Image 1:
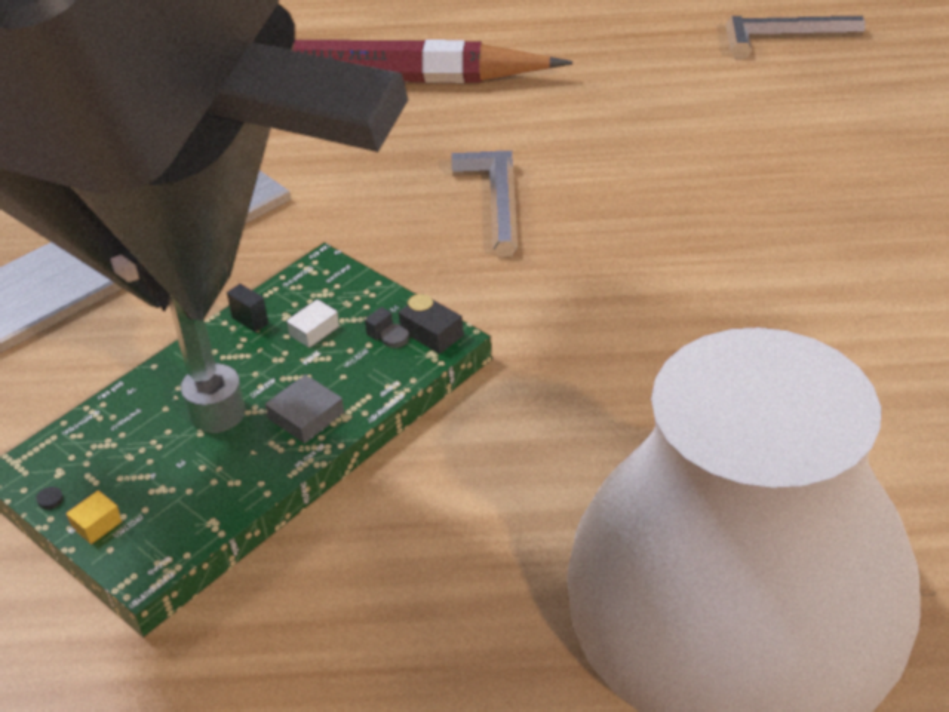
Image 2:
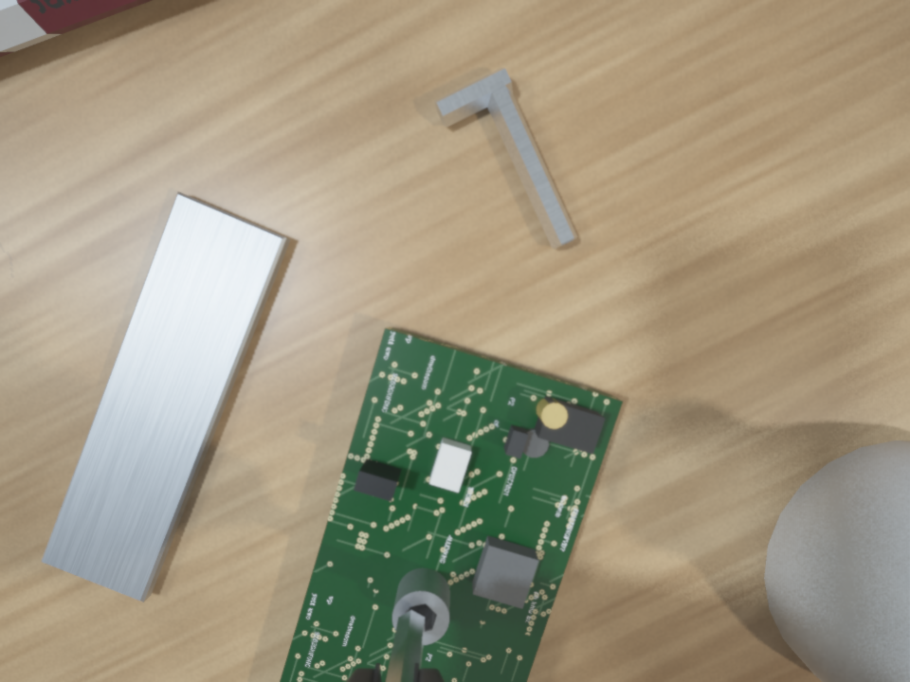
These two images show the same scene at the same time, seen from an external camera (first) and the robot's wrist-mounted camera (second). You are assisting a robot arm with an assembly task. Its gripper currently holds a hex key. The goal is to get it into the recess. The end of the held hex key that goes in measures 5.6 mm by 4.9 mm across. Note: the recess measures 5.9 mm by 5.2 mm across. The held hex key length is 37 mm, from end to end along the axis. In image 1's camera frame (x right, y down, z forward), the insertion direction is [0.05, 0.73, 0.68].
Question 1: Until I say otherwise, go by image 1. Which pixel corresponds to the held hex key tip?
(202, 373)
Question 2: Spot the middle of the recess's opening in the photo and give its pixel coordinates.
(210, 383)
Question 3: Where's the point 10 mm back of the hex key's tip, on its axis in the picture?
(192, 333)
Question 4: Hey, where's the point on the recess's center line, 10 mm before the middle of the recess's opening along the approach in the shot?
(200, 344)
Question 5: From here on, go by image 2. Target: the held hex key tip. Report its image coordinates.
(411, 623)
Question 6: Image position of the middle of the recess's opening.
(420, 618)
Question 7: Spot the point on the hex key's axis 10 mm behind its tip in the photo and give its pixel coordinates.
(405, 664)
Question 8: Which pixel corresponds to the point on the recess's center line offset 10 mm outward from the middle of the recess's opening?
(416, 658)
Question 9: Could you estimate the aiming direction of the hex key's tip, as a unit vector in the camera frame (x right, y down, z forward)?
[0.01, -0.07, 1.00]
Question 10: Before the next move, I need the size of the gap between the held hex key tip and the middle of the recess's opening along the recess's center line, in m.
0.0019 m
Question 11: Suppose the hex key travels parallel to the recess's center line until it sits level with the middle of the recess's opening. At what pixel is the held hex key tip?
(412, 616)
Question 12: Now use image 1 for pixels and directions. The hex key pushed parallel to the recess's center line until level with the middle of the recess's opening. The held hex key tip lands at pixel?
(204, 380)
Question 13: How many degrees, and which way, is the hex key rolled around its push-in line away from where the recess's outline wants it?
17.2° counterclockwise.
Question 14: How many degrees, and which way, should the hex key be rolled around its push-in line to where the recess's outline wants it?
17.2° clockwise.
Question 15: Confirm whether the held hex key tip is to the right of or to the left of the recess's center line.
Left
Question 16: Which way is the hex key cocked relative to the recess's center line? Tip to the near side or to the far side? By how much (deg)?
Near side, 0.6°
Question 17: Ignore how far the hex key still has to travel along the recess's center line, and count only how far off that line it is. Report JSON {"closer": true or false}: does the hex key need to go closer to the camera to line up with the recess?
{"closer": true}
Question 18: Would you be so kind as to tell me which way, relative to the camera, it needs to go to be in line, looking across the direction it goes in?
Toward the camera
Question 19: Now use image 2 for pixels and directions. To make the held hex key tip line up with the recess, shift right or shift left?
Right
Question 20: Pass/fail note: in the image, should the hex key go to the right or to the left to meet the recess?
To the right
